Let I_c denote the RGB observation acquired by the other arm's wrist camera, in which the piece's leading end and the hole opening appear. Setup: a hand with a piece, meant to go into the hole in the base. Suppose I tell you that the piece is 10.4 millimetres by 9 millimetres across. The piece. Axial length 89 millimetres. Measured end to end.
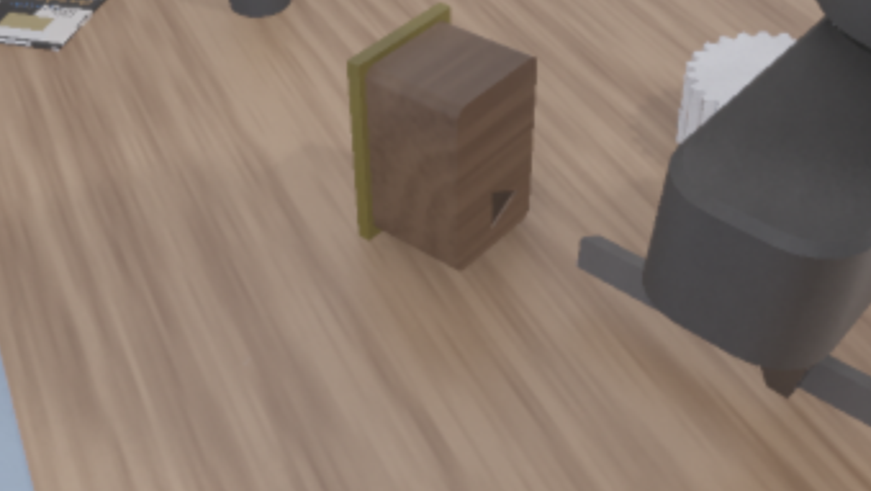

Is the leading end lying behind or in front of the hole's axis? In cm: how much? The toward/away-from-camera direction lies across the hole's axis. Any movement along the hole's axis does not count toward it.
Behind, 0.02 cm
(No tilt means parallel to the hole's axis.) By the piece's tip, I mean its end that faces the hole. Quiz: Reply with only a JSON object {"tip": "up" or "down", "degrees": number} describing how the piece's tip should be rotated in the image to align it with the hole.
{"tip": "down", "degrees": 2}
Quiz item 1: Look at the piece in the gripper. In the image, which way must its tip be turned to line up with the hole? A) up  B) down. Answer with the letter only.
B
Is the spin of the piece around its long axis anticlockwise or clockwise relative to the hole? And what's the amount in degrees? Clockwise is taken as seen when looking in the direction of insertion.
Unclear from this view: probably between 4 degrees clockwise and 26 degrees anticlockwise. I'd look again from closer, or from another side.
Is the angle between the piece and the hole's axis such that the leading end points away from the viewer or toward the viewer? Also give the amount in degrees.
Toward, 1 degree
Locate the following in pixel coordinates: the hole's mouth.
(500,204)
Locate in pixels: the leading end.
(584,245)
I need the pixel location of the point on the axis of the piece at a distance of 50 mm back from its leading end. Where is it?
(762,340)
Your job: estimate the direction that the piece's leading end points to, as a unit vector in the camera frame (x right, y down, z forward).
[-0.73, -0.45, 0.51]
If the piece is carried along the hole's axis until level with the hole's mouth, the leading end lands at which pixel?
(500,205)
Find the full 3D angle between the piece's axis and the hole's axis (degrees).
2 degrees
